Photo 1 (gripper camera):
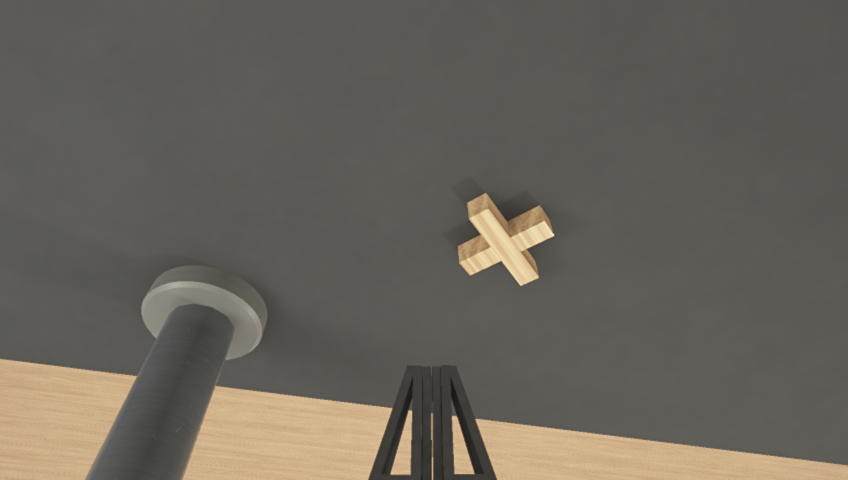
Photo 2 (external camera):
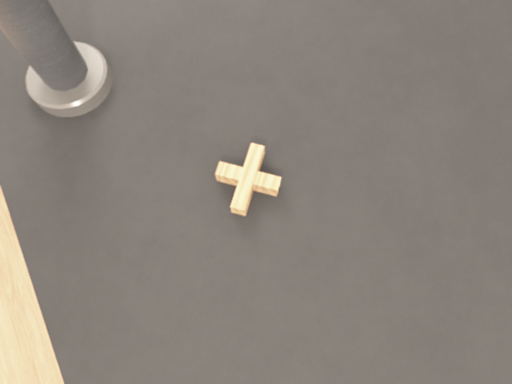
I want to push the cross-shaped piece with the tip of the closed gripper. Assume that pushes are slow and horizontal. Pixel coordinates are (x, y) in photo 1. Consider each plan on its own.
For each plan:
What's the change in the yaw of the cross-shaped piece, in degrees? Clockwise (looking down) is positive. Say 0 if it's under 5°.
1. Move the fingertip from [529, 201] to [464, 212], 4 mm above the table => -32
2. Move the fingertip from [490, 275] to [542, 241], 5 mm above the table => -48
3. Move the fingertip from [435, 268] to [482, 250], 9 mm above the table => 0
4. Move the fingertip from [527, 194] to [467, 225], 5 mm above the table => -40
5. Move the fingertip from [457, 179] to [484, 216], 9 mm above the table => 0
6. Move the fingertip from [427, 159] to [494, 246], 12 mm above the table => -7
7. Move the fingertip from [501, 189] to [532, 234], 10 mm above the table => 27
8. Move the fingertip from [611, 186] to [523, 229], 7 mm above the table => 0
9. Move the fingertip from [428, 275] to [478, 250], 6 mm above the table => 0
